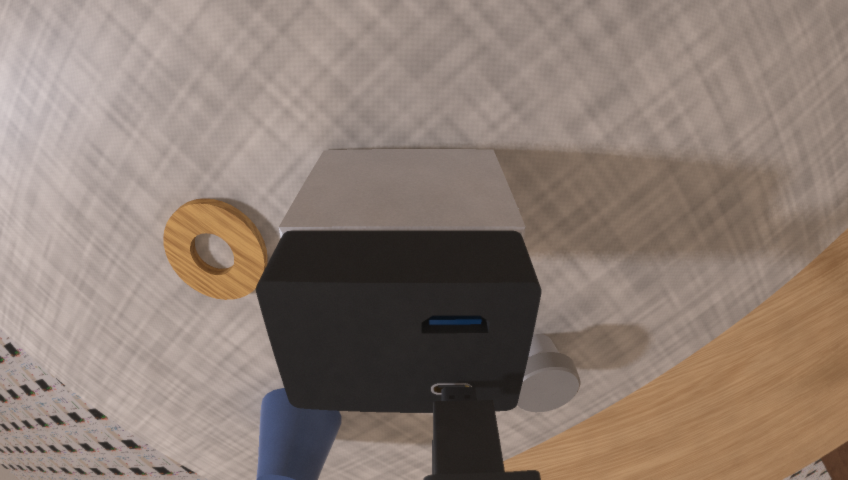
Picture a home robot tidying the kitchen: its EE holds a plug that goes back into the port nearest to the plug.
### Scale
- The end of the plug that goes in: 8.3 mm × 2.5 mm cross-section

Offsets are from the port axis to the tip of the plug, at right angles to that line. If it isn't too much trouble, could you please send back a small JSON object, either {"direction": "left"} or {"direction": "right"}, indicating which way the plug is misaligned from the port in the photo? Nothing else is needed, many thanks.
{"direction": "right"}

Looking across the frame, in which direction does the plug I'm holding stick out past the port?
To the right.

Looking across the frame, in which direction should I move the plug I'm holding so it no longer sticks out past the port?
To the left.

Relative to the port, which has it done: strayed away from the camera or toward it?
toward

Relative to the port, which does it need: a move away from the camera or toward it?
away

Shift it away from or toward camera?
Away
